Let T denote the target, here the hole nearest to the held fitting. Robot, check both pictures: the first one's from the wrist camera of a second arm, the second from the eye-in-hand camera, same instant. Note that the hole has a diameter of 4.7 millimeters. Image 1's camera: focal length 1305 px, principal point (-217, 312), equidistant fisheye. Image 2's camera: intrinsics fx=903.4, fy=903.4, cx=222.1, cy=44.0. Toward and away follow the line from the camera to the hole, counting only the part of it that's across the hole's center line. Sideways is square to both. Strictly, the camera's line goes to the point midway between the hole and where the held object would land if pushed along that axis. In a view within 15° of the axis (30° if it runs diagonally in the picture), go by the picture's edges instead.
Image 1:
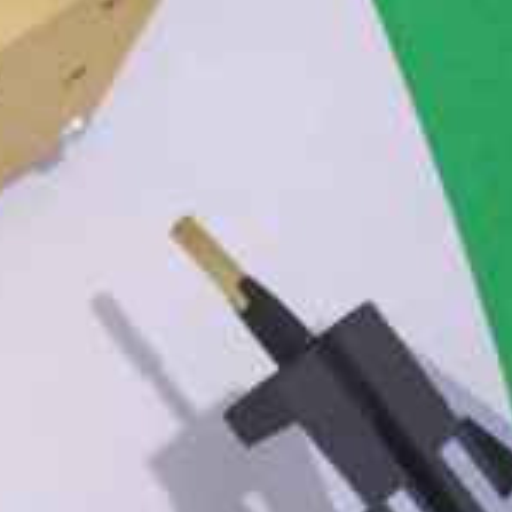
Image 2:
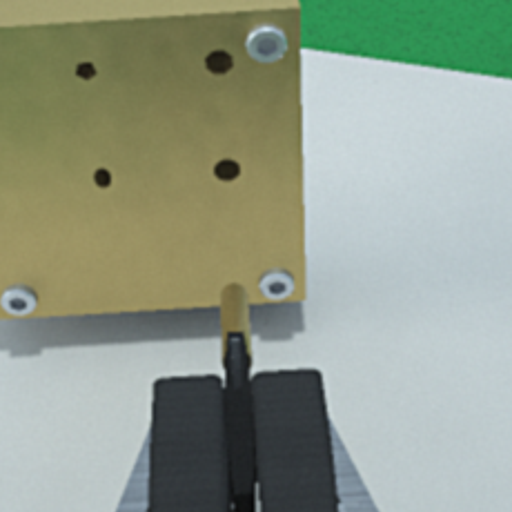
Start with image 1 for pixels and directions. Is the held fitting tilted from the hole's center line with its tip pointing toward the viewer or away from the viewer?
Away
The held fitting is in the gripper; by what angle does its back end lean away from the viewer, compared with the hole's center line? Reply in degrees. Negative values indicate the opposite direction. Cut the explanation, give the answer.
-8
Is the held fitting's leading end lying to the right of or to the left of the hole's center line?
Left
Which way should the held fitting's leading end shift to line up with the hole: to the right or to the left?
Right
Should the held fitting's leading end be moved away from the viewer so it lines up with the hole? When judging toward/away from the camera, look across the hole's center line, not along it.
No
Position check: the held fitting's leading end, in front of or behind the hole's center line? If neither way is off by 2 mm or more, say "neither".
Behind
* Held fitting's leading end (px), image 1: (179, 223)
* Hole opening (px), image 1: (75, 76)
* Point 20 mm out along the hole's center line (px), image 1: (165, 185)
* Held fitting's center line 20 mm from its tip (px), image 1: (274, 327)
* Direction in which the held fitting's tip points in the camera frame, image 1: [-0.59, -0.73, 0.36]
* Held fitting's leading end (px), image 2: (233, 294)
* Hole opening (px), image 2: (227, 170)
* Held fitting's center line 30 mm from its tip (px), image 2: (241, 446)
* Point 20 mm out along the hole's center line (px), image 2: (230, 249)
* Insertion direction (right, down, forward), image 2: [-0.02, -0.48, 0.88]
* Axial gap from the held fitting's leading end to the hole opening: 25.0 mm
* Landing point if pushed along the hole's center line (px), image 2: (229, 189)
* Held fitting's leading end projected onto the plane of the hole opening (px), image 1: (69, 89)
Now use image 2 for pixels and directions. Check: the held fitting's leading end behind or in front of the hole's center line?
Behind
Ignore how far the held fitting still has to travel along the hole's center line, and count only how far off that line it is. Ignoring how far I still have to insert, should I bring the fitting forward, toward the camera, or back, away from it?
I should bring it forward.
